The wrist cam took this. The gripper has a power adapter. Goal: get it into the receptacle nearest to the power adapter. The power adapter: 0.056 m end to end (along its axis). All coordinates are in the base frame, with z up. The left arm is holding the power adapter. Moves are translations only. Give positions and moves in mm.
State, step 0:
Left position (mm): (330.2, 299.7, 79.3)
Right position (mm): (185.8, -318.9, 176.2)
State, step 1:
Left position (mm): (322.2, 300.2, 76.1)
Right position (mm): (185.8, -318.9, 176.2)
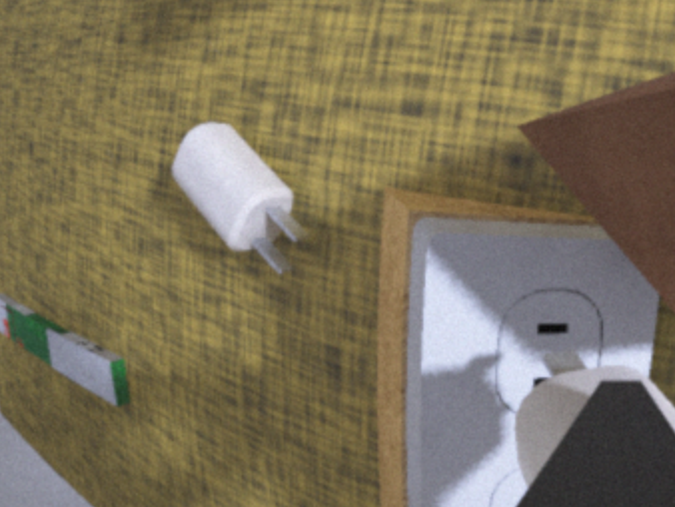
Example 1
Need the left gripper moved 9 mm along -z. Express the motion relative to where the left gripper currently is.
(0.0, 0.0, -9.0)
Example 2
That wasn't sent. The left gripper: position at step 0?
(330.2, 299.7, 79.3)
